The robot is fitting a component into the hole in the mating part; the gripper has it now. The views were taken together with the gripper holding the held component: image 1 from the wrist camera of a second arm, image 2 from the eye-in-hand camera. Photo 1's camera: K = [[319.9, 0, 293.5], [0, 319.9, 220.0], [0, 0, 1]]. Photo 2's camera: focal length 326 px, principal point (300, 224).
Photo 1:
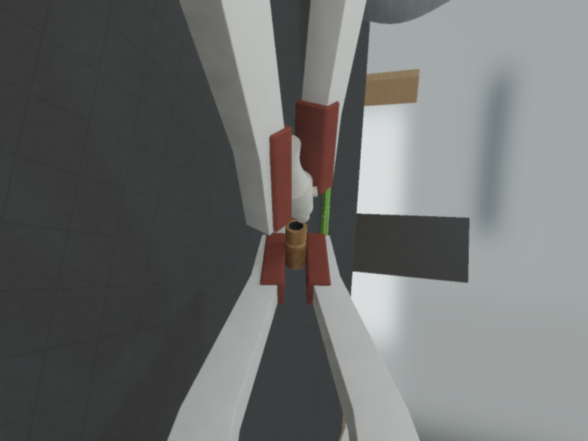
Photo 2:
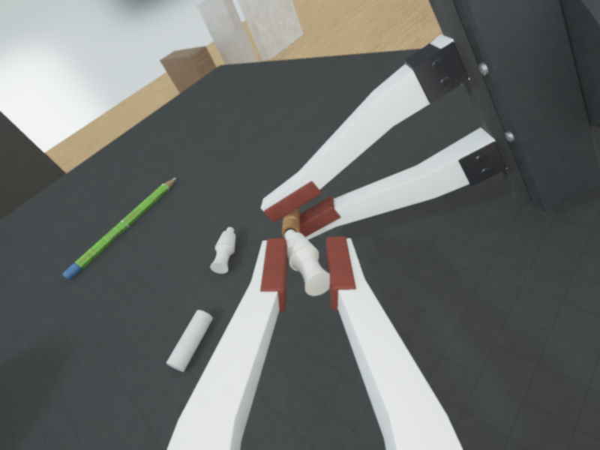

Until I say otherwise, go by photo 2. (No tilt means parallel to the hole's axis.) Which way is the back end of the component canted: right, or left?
It's canted right.
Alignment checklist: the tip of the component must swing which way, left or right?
right
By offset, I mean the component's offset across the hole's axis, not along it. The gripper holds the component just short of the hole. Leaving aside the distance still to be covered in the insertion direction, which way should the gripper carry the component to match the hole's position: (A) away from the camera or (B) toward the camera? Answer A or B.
A
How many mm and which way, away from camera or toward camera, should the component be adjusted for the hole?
3.4 mm away from the camera.
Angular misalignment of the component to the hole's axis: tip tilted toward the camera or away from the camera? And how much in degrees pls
1 deg away
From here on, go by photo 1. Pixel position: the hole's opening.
(295, 225)
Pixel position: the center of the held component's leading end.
(302, 217)
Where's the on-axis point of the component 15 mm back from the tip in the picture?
(295, 193)
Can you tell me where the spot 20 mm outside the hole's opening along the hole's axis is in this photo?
(296, 185)
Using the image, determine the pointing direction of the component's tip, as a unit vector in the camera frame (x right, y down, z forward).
[0.20, 0.58, 0.79]
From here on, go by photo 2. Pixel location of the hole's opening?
(290, 232)
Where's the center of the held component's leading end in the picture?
(290, 234)
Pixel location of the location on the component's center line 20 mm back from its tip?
(304, 258)
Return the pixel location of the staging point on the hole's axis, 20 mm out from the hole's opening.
(289, 257)
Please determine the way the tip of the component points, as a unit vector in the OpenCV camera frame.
[-0.34, -0.53, 0.78]
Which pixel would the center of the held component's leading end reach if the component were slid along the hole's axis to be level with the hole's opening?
(290, 227)
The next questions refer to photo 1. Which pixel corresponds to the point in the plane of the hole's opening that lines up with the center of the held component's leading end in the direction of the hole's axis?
(302, 228)
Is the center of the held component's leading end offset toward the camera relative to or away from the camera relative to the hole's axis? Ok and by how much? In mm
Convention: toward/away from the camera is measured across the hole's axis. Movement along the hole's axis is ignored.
1.8 mm toward
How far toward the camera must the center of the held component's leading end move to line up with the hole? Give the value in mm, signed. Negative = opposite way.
-1.8
